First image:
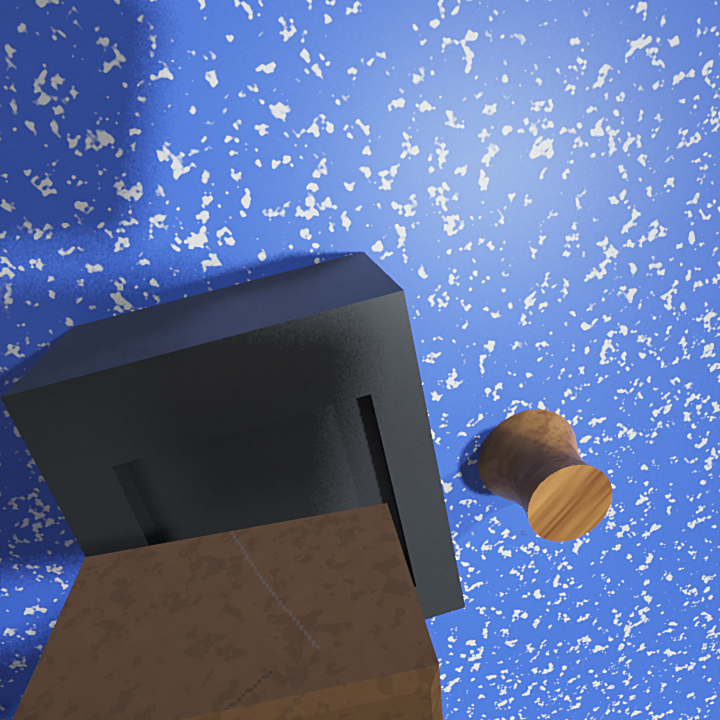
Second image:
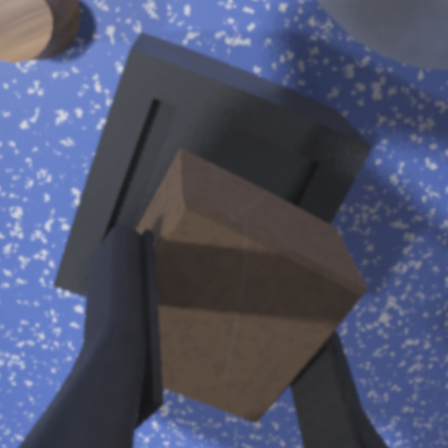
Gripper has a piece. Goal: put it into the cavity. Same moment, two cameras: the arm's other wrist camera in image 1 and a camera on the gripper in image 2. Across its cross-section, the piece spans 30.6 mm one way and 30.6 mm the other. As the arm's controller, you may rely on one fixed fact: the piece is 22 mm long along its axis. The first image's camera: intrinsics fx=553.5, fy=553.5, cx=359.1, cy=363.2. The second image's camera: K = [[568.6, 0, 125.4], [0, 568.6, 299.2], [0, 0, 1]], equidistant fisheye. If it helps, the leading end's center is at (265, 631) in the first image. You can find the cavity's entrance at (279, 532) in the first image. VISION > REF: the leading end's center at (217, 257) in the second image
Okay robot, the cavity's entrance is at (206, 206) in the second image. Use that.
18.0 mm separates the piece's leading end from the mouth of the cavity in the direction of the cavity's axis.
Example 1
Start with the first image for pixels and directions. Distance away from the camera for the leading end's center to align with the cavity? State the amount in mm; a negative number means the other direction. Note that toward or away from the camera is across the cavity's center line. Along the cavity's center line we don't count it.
0.5

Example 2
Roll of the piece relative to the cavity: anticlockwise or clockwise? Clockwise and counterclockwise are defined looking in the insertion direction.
Clockwise

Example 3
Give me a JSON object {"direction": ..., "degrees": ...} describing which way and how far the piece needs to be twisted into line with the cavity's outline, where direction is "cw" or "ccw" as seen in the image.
{"direction": "ccw", "degrees": 6}

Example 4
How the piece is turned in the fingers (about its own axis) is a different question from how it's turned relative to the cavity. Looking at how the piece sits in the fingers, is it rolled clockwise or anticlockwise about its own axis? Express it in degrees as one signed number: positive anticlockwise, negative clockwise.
6

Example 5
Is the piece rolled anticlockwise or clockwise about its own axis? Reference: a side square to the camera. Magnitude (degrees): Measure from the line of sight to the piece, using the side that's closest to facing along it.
Anticlockwise, 10°
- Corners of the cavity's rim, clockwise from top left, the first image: (111, 466), (370, 394), (416, 586), (200, 653)
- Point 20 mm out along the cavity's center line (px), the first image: (286, 646)
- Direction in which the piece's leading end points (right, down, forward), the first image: [-0.15, -0.36, 0.92]
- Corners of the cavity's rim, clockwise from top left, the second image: (153, 97), (320, 163), (248, 300), (98, 249)
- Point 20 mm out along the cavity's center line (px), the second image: (209, 253)
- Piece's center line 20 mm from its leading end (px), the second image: (225, 324)
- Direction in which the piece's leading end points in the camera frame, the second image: [0.07, -0.56, 0.83]
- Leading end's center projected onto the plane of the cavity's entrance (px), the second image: (213, 214)
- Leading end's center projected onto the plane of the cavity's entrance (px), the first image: (263, 531)

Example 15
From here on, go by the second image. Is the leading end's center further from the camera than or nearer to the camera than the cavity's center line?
Further

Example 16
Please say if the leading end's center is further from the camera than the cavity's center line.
Yes
